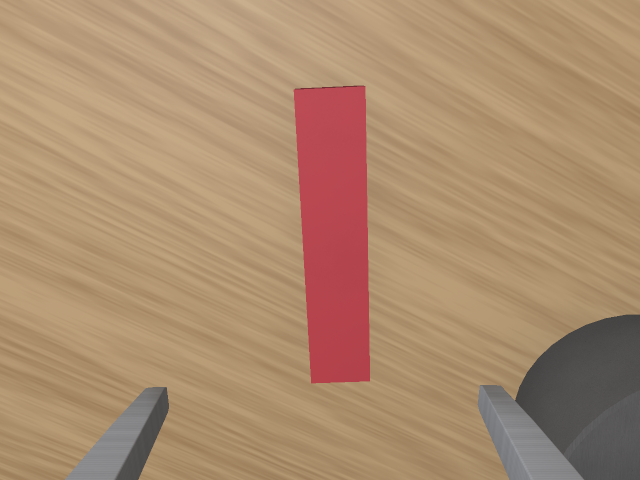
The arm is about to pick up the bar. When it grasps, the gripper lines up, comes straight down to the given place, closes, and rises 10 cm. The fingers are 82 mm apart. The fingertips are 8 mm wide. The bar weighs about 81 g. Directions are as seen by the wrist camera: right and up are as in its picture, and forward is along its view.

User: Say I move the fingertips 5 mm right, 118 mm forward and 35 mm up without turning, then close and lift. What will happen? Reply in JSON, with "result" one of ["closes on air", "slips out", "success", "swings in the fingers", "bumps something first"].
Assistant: {"result": "closes on air"}
